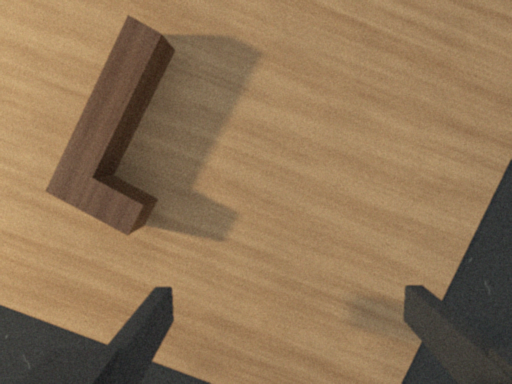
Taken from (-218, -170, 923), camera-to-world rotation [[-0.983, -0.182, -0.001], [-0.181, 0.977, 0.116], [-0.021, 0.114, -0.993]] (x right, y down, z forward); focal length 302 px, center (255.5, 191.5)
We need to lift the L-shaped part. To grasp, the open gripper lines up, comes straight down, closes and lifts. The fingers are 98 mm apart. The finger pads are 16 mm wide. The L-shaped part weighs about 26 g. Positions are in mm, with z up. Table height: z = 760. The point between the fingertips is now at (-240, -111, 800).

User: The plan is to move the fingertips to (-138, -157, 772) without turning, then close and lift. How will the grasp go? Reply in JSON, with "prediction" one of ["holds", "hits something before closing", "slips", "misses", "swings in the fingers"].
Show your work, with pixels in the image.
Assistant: Open fingertips: (4, 156) and (197, 153)
Their height above the table: 12 mm
Way in: clear.
The fingers overlap it by 9 mm from their tips.
Width at the pads: 26 mm
Once gripped, the pads press on it head-on.
Weight: about 26 g
Center of mass: (114, 138), 13 mm horizontally from the middle of where it's gripped
The pads can hold that.
Answer: {"prediction": "holds"}

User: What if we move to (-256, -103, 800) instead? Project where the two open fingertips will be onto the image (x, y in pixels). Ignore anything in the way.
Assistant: (206, 328) and (434, 327)

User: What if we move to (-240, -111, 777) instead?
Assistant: (187, 281) and (381, 280)
